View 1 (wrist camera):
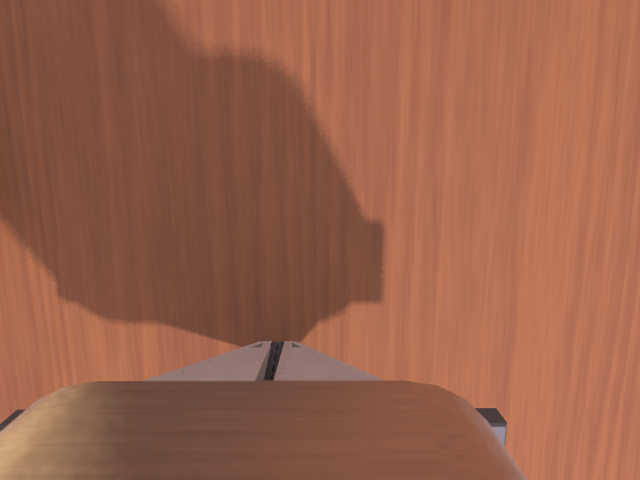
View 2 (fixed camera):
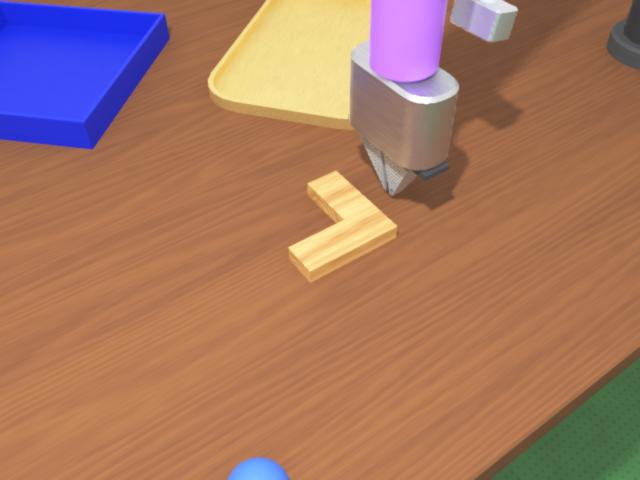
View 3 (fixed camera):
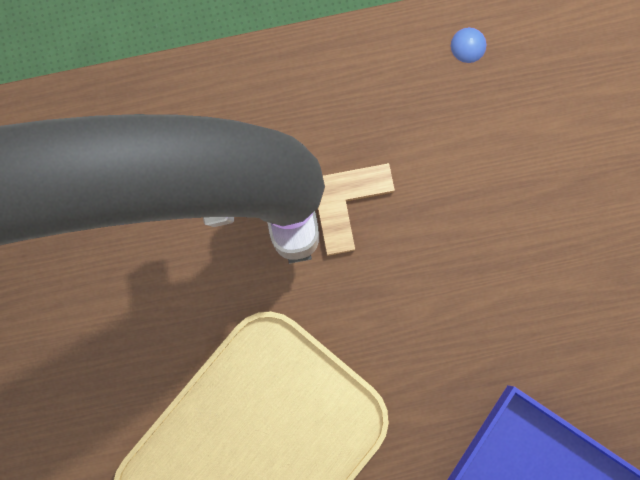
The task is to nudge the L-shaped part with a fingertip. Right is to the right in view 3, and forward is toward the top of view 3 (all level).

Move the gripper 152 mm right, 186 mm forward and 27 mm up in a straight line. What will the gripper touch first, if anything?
The L-shaped part
